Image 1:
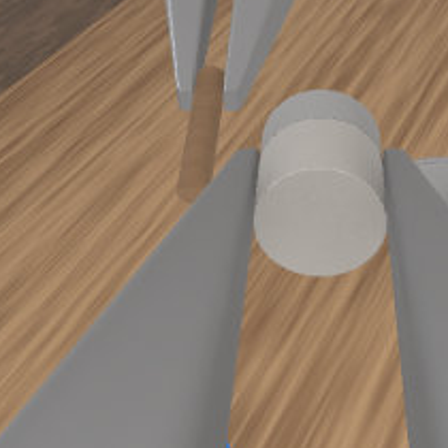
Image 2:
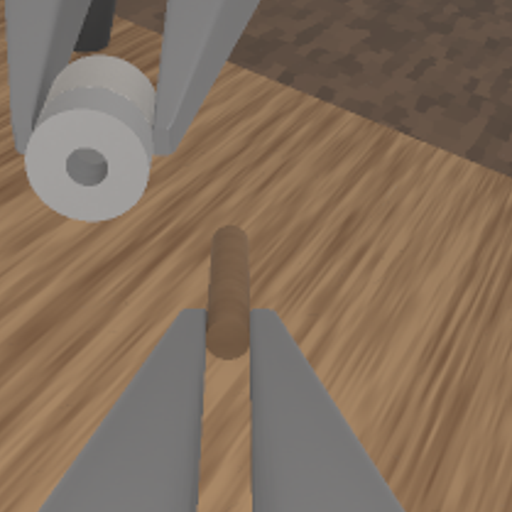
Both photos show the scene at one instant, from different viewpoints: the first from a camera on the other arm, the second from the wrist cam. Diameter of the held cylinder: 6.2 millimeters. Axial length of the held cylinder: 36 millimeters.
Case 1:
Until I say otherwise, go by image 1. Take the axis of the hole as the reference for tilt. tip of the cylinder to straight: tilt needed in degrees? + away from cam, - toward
-8°
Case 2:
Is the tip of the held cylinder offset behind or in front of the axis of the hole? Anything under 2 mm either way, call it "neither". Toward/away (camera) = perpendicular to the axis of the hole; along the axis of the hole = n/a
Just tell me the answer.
Behind
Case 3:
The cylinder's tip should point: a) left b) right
a
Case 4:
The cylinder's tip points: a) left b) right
b
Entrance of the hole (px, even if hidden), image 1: (321, 141)
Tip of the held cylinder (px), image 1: (193, 191)
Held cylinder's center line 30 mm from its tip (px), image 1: (208, 93)
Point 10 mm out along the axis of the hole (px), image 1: (321, 112)
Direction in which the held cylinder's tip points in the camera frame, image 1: [-0.02, 0.64, -0.76]
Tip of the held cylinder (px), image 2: (230, 242)
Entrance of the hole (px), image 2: (87, 167)
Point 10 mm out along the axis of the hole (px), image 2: (78, 195)
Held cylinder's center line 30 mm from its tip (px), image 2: (228, 321)
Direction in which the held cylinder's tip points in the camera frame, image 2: [0.00, -0.44, 0.90]
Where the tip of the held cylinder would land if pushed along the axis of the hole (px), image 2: (230, 234)
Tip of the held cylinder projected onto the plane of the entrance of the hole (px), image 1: (191, 200)
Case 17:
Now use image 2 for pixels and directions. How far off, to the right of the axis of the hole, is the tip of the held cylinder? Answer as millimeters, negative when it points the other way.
25.1
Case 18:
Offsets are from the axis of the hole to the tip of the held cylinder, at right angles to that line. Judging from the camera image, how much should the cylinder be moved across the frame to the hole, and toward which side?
25.1 mm toward the left
